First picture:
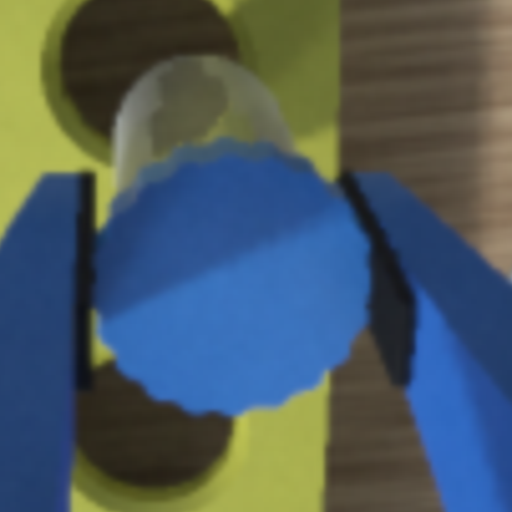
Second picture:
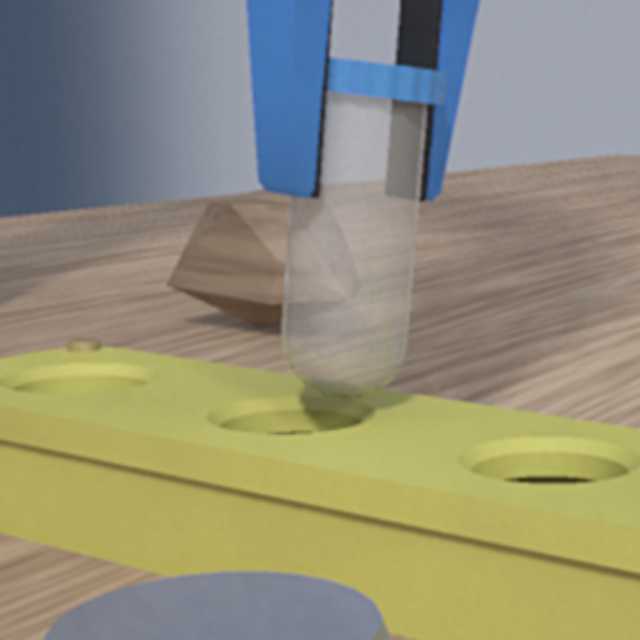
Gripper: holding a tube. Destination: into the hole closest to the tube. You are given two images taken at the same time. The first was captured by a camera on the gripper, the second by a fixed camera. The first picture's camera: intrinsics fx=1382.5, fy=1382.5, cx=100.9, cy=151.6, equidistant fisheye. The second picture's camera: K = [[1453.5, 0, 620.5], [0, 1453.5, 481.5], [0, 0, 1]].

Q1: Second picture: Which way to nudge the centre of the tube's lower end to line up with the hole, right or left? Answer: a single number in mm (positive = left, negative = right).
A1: 8.4
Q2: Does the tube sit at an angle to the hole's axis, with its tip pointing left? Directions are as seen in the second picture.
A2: yes
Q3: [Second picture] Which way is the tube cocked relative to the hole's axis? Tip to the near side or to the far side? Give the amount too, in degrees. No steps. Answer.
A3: near side, 0.8°
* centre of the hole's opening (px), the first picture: x=147, y=70
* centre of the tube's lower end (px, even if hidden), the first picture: x=194, y=116
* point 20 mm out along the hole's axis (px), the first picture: x=140, y=102
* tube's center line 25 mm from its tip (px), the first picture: x=208, y=179
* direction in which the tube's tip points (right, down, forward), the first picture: [0.00, -0.31, 0.95]
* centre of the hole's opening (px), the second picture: x=292, y=414
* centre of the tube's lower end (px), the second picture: x=340, y=396
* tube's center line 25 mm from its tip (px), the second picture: x=351, y=253
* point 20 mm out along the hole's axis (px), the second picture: x=287, y=299
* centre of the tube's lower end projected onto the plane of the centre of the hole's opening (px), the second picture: x=340, y=412
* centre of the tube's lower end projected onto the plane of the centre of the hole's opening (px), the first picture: x=194, y=111
